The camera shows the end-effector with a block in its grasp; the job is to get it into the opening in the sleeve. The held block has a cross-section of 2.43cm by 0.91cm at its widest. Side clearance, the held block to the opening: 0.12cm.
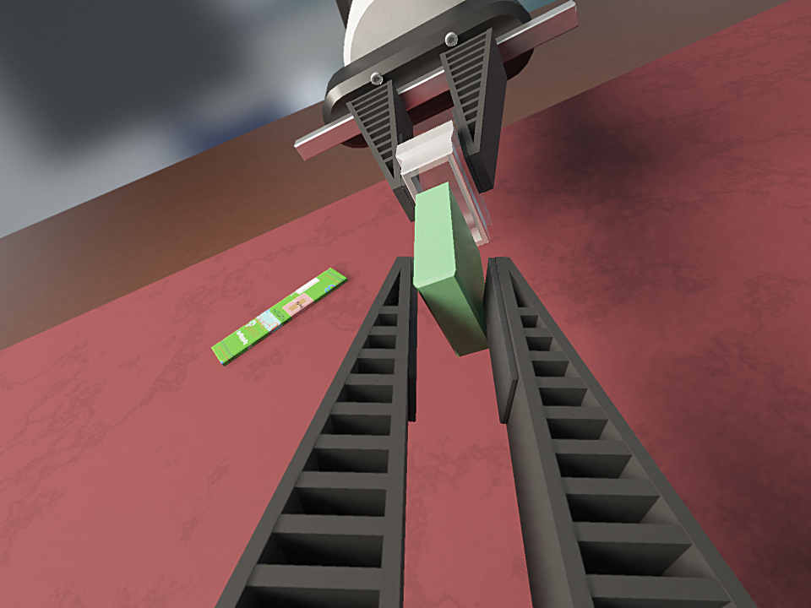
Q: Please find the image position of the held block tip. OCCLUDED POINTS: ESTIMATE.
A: (449, 223)
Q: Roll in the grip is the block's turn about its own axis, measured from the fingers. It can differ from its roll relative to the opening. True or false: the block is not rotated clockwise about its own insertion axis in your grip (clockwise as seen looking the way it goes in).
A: True
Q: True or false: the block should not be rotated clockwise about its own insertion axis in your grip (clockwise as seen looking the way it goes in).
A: False
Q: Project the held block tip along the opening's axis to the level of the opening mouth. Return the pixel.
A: (447, 210)
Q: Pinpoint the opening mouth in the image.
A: (447, 210)
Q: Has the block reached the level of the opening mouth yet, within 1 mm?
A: no
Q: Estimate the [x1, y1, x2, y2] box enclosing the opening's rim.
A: [410, 160, 482, 253]
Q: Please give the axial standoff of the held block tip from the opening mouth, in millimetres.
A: 8.5 mm
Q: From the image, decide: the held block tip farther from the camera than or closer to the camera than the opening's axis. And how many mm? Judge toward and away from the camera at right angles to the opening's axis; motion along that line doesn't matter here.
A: farther, 0.1 mm
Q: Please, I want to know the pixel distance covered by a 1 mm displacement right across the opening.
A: 3.5
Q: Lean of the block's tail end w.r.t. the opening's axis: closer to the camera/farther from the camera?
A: farther
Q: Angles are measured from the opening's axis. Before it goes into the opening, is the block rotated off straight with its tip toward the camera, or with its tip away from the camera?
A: It's rotated with its tip toward the camera.
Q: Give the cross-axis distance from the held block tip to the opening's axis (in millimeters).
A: 0.1 mm
